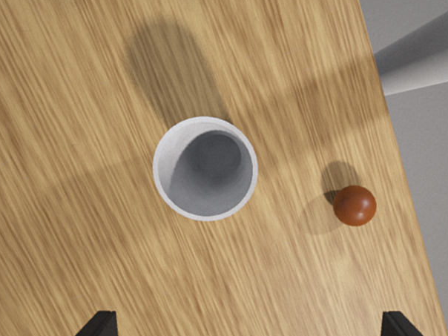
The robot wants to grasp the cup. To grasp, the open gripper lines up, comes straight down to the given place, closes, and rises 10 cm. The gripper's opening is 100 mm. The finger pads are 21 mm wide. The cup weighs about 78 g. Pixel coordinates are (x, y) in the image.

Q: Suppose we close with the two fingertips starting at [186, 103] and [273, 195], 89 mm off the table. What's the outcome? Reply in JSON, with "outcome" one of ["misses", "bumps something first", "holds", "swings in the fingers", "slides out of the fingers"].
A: {"outcome": "holds"}
